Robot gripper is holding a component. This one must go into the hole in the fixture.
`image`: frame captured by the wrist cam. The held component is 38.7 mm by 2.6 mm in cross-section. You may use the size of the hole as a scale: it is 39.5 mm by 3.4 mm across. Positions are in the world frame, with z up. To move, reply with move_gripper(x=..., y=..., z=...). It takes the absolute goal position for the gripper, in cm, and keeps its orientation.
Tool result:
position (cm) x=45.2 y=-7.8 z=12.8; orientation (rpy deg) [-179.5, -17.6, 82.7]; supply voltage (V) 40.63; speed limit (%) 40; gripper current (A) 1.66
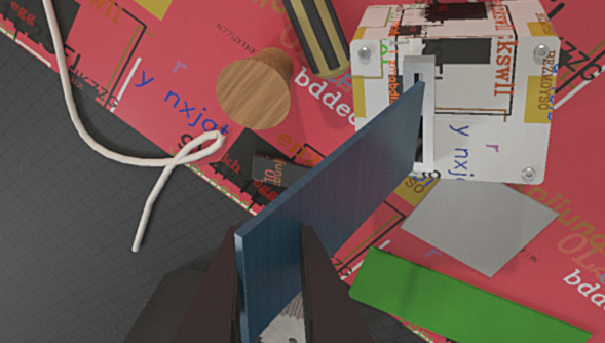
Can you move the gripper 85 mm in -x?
move_gripper(x=36.7, y=-7.8, z=12.8)
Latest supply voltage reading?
40.63 V
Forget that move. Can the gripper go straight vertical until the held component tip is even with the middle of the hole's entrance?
move_gripper(x=45.2, y=-7.8, z=12.4)
